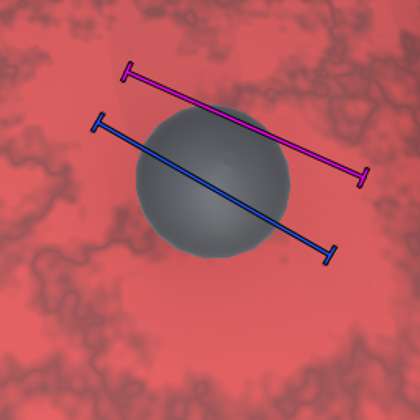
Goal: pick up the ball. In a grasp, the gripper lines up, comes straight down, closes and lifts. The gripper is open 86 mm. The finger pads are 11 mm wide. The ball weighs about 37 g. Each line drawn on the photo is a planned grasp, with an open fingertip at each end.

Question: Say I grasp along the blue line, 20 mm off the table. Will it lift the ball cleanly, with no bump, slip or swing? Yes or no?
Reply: Yes
